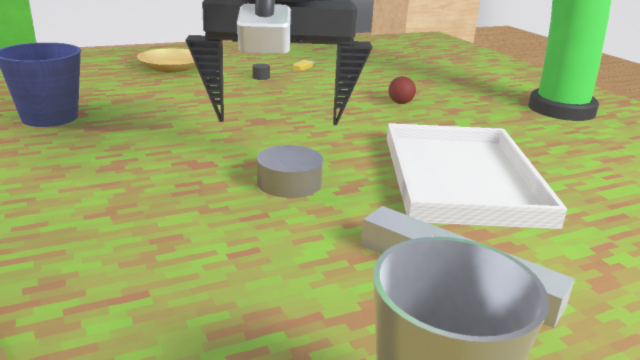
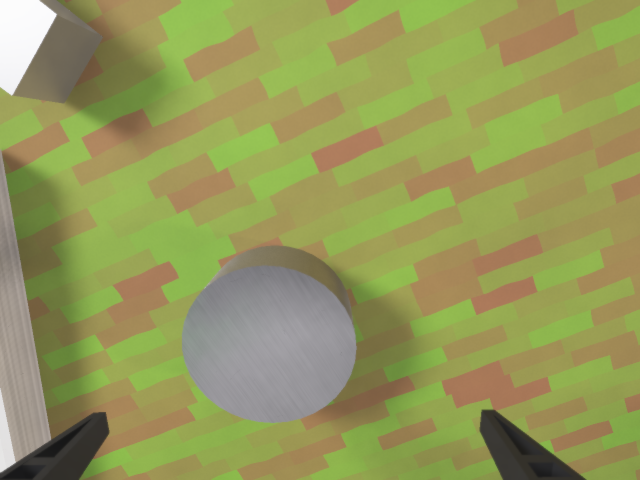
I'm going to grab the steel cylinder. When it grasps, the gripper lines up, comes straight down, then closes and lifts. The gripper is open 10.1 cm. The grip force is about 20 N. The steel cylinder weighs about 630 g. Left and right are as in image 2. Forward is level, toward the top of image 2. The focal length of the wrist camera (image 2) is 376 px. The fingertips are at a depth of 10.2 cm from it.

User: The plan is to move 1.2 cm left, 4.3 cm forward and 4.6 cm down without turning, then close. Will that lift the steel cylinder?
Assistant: No
